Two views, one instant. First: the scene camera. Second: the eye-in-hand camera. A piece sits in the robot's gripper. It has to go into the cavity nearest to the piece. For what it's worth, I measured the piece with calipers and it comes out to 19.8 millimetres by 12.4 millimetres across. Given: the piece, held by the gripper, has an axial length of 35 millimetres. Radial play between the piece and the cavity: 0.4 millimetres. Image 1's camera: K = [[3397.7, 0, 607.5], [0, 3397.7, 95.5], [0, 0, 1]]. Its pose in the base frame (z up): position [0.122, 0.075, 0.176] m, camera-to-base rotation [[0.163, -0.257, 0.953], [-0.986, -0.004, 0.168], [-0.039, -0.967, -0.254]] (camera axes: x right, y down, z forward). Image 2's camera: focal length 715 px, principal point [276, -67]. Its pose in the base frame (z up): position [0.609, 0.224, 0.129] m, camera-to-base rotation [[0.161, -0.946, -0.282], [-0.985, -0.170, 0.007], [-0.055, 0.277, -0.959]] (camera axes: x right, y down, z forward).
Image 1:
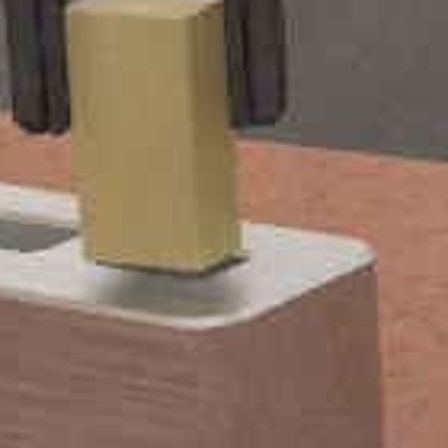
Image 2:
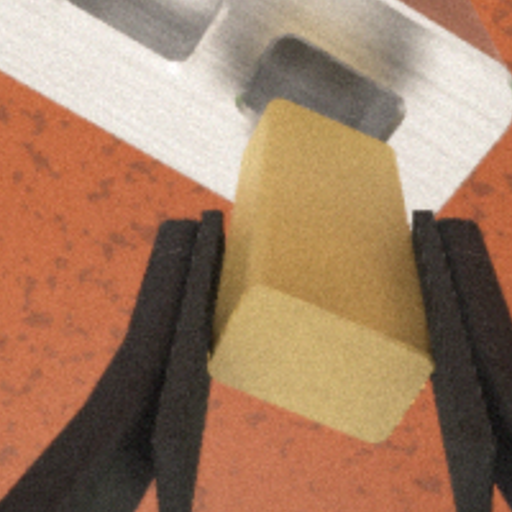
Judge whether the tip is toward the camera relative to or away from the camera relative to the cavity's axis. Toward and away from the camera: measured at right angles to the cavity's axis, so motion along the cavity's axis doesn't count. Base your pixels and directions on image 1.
toward
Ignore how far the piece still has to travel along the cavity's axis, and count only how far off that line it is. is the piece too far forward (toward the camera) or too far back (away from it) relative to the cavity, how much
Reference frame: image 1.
too far forward, 6.5 mm
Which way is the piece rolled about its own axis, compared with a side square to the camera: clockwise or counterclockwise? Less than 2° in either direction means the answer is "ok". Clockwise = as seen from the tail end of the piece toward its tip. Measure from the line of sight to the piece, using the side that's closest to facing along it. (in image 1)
clockwise
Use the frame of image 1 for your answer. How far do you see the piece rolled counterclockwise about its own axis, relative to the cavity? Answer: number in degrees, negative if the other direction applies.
8
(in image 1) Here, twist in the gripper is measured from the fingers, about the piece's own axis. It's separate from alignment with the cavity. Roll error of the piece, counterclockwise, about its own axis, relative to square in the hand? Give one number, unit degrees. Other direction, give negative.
-26
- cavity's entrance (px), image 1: [171, 256]
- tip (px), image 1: [162, 253]
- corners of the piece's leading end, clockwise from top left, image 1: [76, 259], [125, 233], [247, 246], [200, 272]
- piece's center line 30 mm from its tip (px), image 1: [146, 41]
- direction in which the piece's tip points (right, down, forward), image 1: [0.04, 0.97, 0.25]
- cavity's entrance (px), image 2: [320, 105]
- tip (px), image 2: [318, 155]
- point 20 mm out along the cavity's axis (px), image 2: [320, 192]
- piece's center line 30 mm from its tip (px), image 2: [318, 324]
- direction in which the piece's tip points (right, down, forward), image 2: [0.05, -0.28, 0.96]
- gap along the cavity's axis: 2.6 mm
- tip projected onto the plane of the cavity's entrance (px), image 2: [318, 145]
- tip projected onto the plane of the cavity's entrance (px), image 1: [163, 270]
